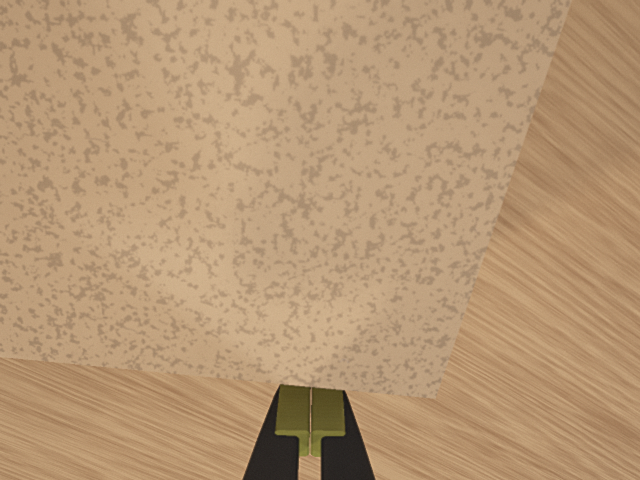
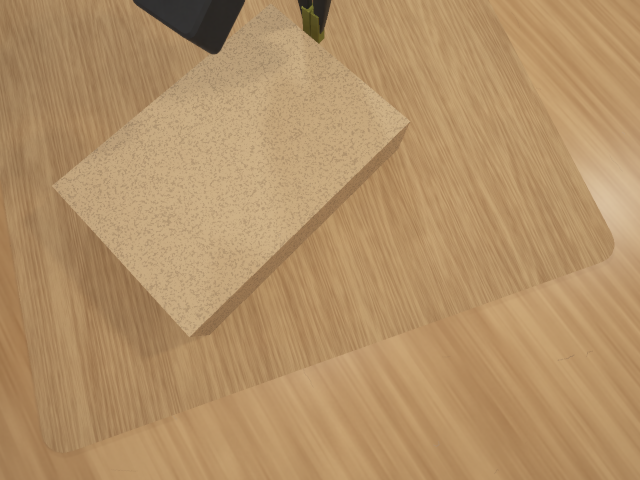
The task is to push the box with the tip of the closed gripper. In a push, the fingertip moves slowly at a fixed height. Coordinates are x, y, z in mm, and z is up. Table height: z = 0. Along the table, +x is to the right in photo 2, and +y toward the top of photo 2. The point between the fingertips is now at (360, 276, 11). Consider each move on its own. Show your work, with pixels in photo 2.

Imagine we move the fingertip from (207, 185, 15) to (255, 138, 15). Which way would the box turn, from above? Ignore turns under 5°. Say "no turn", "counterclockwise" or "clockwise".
Center of mass: (240, 165)
Path: (87, 148) to (151, 215)
Looking along the push, its line passes 64 mm right of the center of mass.
Pushing on the right turns it counterclockwise.
Answer: counterclockwise

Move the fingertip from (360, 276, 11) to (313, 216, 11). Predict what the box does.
Center of mass: (240, 165)
Path: (313, 36) to (246, 109)
Looking along the push, its line passes 28 mm right of the center of mass.
Pushing on the right turns it counterclockwise.
Answer: It slides, and turns counterclockwise by about 10° (seen from above).
